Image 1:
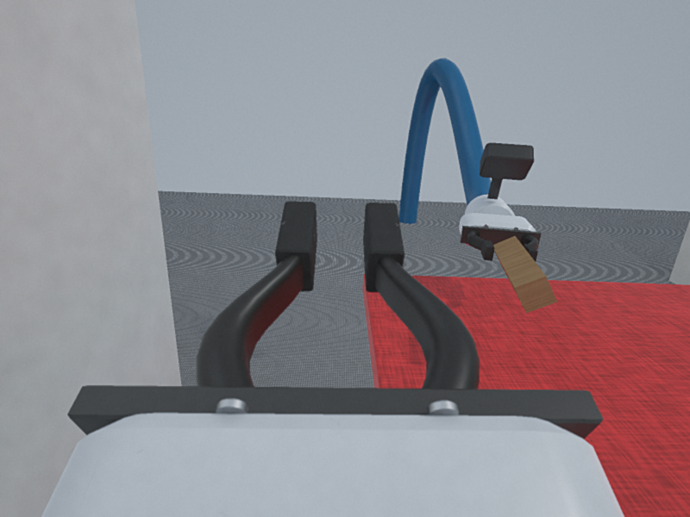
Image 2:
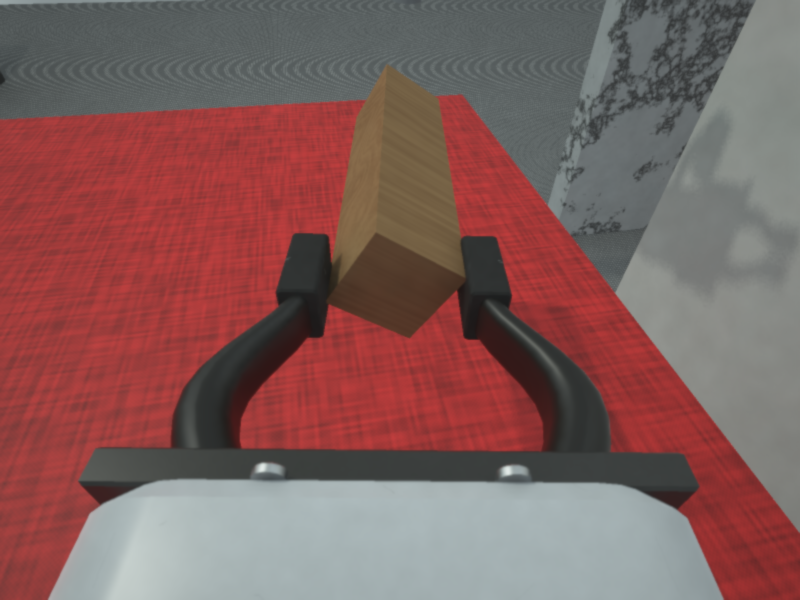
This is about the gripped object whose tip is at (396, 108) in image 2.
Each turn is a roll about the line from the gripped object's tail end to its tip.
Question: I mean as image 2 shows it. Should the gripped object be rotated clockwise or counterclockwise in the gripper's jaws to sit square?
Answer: counterclockwise

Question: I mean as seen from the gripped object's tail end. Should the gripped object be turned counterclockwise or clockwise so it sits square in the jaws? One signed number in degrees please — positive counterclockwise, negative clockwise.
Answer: 31
